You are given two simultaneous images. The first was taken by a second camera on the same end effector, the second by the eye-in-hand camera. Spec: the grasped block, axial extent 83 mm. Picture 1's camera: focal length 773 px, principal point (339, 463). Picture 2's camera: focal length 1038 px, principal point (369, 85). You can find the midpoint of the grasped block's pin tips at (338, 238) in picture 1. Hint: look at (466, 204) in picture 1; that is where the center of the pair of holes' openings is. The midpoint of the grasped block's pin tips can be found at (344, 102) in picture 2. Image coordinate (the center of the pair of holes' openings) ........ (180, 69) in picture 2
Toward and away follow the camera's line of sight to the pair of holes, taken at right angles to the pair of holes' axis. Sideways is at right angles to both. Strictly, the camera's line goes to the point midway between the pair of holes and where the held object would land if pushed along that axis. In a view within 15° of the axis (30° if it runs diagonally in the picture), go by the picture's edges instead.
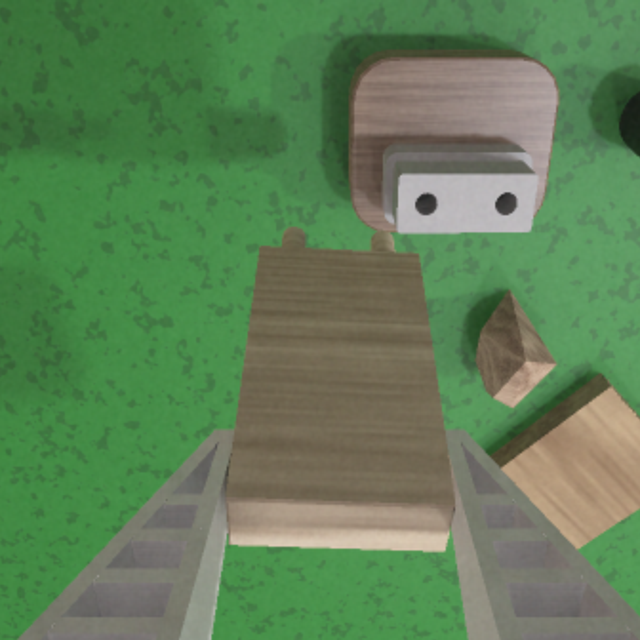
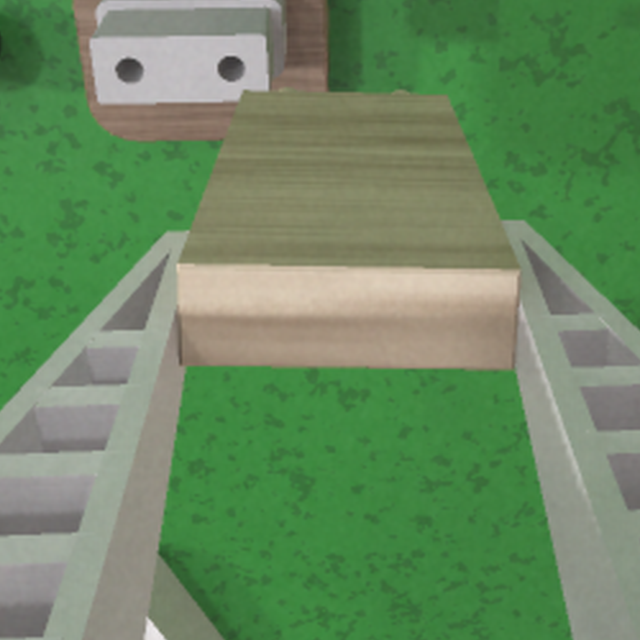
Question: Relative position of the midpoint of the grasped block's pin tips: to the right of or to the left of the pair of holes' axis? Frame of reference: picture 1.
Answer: Left

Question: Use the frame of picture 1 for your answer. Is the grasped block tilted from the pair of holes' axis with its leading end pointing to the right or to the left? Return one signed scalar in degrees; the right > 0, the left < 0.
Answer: 5

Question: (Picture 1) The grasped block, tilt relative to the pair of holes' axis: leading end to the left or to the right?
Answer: Right

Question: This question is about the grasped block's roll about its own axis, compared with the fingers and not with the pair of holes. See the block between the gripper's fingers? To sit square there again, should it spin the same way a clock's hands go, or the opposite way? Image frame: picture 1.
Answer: It should spin the opposite way to a clock's hands, by 3°.

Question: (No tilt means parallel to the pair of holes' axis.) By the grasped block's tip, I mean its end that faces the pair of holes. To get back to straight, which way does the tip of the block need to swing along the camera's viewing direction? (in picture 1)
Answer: Away from the camera

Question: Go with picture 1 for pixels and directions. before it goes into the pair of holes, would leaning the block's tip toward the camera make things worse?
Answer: yes

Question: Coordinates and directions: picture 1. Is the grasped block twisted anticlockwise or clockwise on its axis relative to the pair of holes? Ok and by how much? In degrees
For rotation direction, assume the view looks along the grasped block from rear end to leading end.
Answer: Clockwise, 3 degrees

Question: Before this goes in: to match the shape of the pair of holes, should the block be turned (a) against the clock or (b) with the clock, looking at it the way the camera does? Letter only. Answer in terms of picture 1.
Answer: a
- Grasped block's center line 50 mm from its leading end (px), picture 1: (338, 381)
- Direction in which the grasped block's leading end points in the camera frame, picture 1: [0.00, -0.71, 0.71]
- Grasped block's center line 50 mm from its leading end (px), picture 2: (346, 200)
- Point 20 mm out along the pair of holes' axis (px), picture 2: (163, 117)
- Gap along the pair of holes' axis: 1.97 cm
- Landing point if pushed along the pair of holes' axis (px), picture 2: (344, 56)
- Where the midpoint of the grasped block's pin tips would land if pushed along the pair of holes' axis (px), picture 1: (336, 213)

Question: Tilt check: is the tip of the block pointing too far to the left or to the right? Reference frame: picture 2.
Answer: right

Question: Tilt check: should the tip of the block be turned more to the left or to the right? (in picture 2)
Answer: left
